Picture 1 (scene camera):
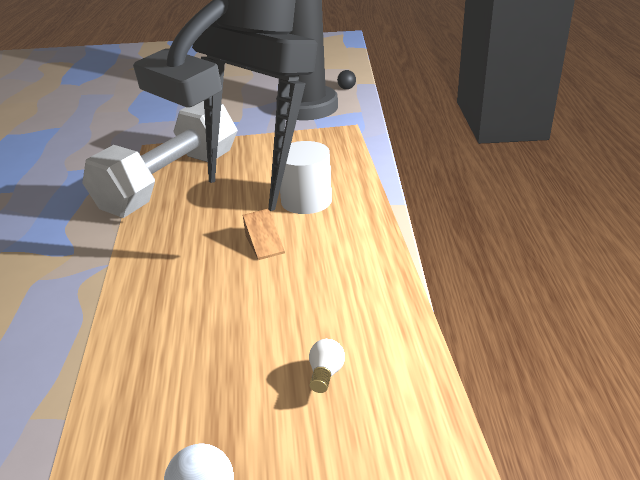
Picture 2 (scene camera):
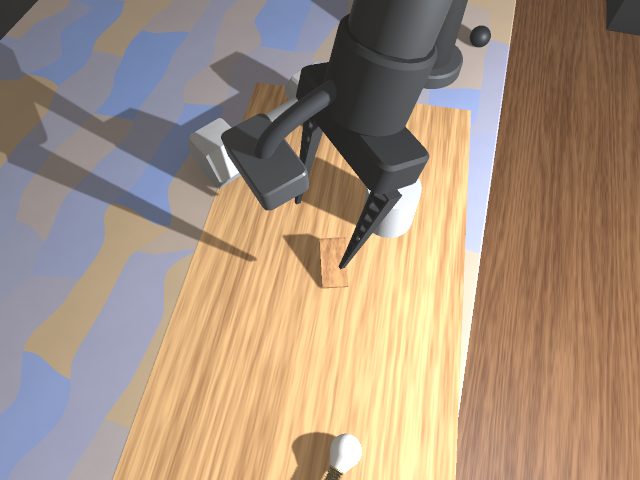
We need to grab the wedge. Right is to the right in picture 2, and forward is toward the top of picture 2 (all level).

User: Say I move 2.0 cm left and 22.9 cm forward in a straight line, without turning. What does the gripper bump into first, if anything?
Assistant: The dumbbell
